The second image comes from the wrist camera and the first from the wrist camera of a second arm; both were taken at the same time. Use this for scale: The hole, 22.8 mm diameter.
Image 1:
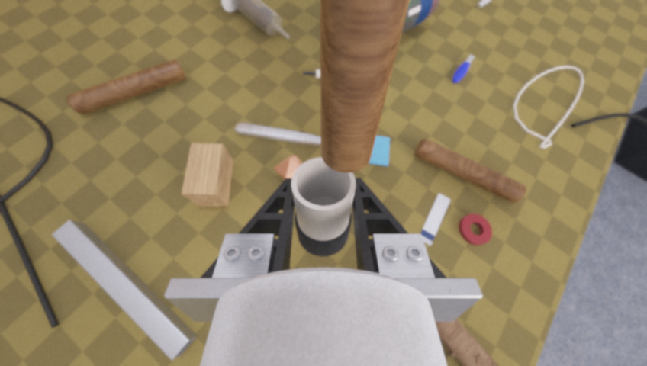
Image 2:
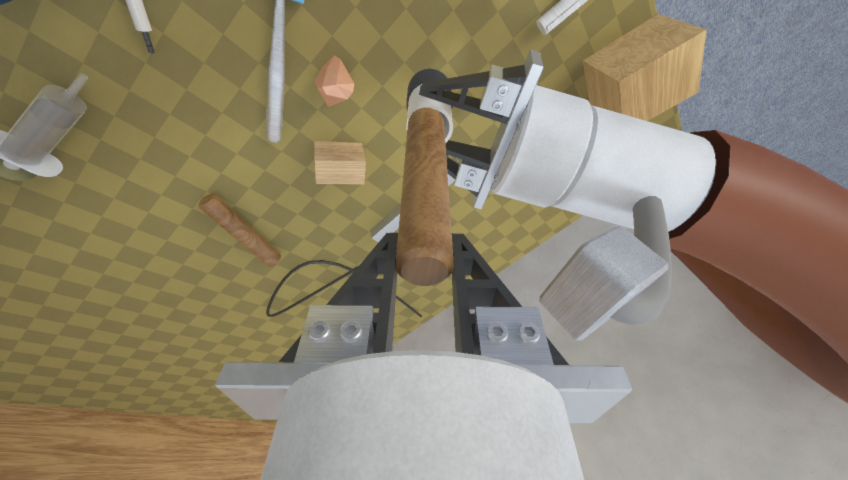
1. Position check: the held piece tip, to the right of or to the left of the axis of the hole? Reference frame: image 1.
Right
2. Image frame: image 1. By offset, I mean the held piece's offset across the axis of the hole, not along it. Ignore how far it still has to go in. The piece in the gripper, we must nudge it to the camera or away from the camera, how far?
To the camera, 4.6 mm.
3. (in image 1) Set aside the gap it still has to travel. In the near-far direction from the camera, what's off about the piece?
It's too far from the camera.
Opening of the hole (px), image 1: (323, 181)
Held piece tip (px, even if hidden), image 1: (345, 156)
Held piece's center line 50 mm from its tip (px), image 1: (362, 11)
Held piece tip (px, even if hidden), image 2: (425, 123)
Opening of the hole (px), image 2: (429, 128)
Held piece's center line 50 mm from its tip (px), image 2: (425, 179)
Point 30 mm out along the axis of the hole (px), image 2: (429, 156)
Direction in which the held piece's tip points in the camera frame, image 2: [0.01, -0.72, 0.69]
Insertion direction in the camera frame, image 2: [0.01, -0.72, 0.69]
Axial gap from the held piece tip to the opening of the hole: 12.0 mm
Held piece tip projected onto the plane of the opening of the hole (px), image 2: (426, 112)
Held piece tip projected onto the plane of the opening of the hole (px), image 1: (343, 174)
